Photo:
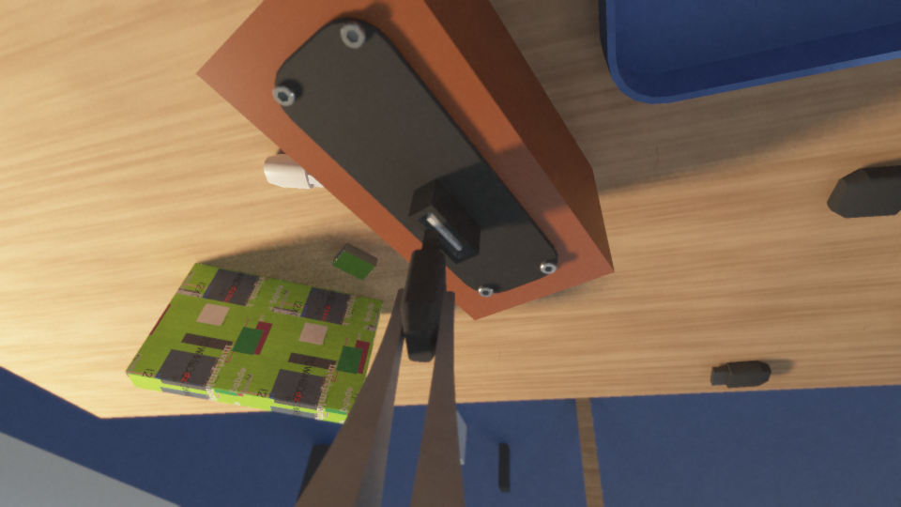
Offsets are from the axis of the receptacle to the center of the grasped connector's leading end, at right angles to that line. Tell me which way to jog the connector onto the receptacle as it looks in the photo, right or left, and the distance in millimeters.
Right, 2.6 millimeters
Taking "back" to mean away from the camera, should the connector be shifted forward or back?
forward
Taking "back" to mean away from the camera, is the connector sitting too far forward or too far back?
too far back
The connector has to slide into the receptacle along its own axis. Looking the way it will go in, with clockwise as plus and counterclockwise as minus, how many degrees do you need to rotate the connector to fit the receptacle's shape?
-36°
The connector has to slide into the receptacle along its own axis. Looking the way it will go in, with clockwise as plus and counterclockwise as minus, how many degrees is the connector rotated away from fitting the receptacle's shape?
+36°
